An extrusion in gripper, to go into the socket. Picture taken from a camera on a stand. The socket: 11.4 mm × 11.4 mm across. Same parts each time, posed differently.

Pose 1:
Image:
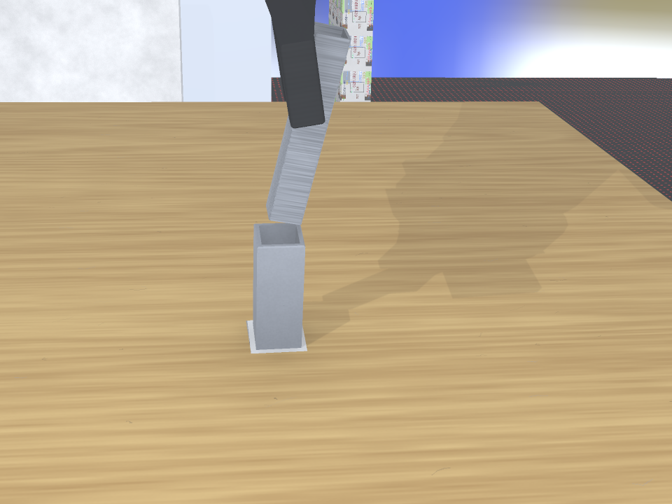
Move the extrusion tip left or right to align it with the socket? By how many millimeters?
1.2 mm left
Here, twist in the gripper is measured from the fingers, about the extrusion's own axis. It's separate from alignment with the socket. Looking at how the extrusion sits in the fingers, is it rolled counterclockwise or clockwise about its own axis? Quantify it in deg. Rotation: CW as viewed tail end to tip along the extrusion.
1° counterclockwise
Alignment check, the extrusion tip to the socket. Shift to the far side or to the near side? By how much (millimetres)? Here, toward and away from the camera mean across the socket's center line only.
3.5 mm to the near side
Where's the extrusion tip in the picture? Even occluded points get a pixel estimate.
[283, 214]

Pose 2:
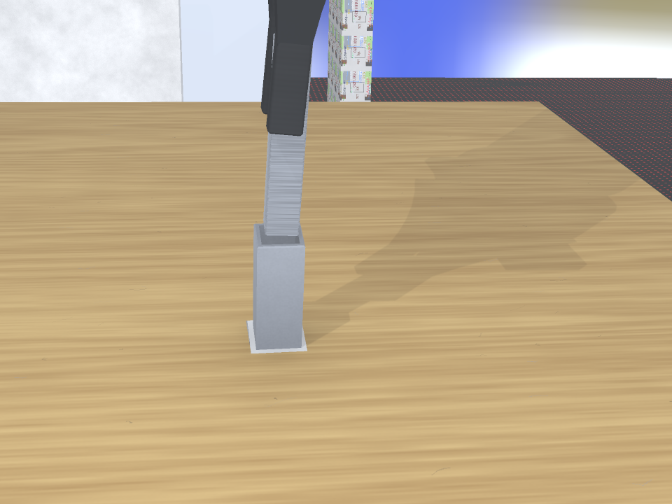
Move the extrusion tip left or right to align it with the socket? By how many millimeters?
0.5 mm left
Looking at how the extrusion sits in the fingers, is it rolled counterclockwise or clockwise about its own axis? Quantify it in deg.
0°
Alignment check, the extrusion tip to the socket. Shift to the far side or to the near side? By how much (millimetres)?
1.4 mm to the near side
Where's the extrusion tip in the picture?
[280, 227]

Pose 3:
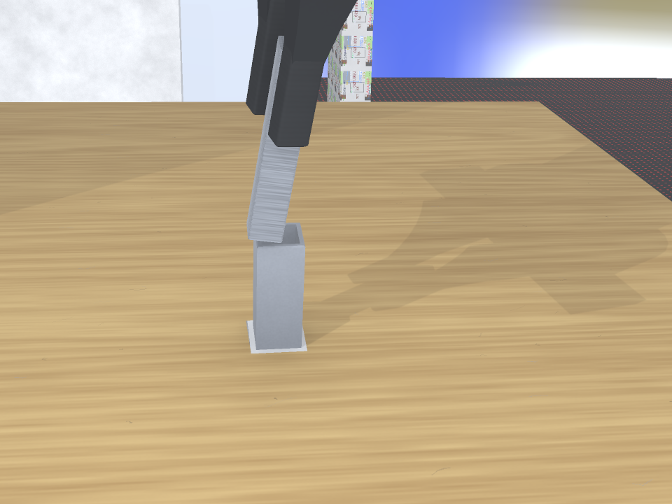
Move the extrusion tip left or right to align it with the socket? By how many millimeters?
4.4 mm right
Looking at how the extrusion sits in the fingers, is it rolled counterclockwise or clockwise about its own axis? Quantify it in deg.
16° clockwise
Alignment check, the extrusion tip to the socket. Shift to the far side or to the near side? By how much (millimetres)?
5.7 mm to the far side
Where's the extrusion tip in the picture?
[264, 232]

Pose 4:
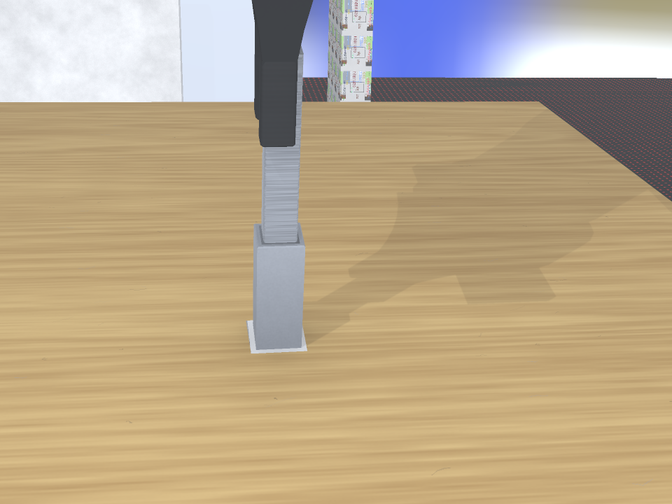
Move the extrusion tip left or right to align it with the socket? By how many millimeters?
0.0 mm
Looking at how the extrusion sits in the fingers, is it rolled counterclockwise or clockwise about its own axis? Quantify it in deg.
0°
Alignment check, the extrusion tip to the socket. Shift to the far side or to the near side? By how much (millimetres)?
0.0 mm
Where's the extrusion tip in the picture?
[279, 233]

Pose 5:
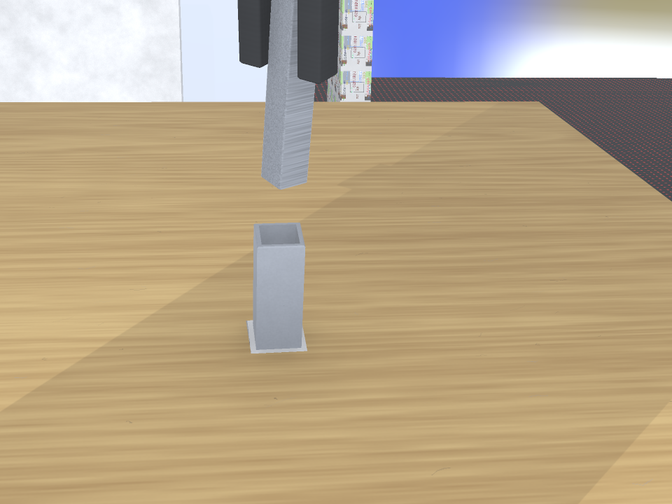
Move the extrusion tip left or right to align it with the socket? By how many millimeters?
1.0 mm left
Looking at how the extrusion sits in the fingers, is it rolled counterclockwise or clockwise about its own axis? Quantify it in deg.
19° clockwise
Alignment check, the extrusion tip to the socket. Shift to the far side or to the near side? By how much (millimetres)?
1.2 mm to the near side
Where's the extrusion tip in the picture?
[284, 179]

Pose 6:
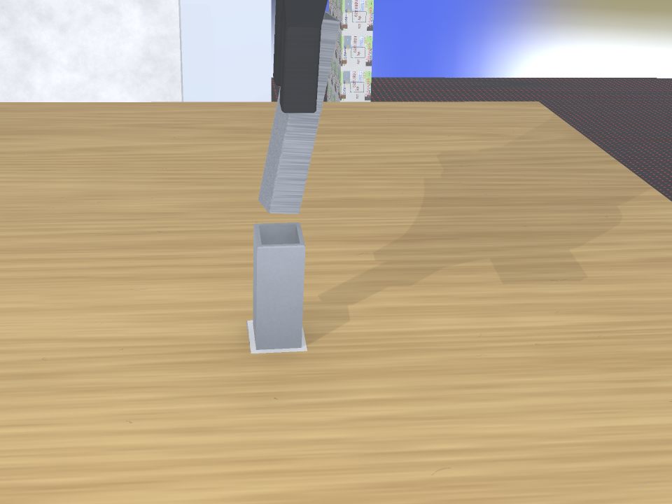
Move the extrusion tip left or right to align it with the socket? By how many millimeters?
0.4 mm right
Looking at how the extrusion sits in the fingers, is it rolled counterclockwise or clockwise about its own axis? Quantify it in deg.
15° counterclockwise
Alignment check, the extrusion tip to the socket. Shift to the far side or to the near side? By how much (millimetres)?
3.8 mm to the near side
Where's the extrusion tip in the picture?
[278, 206]

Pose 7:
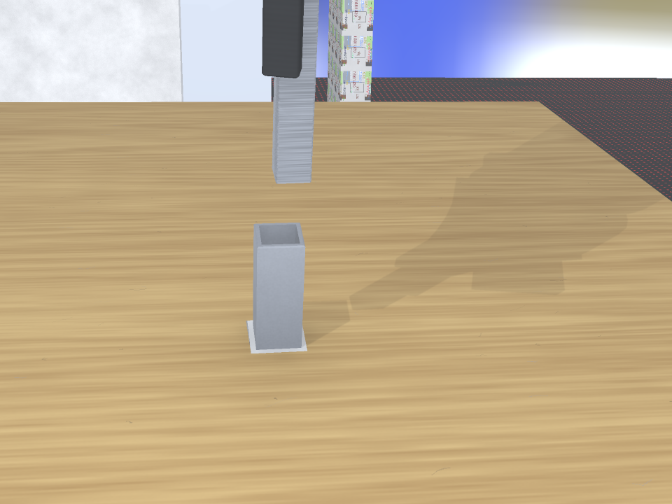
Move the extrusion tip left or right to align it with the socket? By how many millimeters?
3.1 mm left
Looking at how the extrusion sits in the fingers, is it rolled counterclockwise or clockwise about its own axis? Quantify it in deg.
16° counterclockwise
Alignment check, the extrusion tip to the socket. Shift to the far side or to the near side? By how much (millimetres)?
6.0 mm to the far side
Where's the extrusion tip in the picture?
[291, 174]

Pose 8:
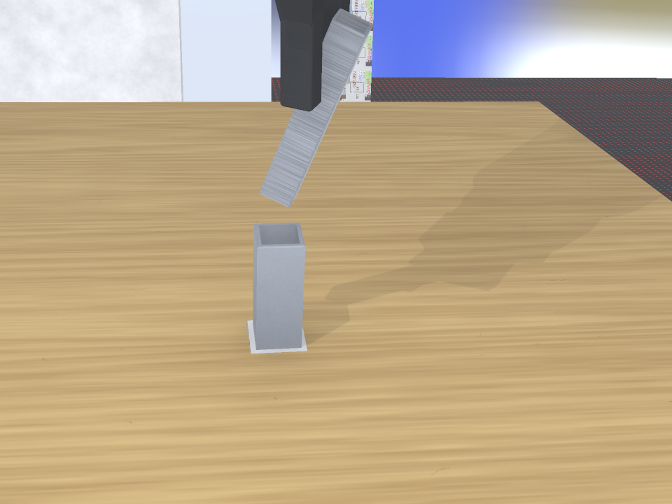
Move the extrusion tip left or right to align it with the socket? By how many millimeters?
0.4 mm right
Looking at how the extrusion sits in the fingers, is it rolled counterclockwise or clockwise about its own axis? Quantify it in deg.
9° counterclockwise
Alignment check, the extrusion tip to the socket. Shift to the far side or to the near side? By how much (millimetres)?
4.9 mm to the near side
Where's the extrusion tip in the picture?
[278, 192]
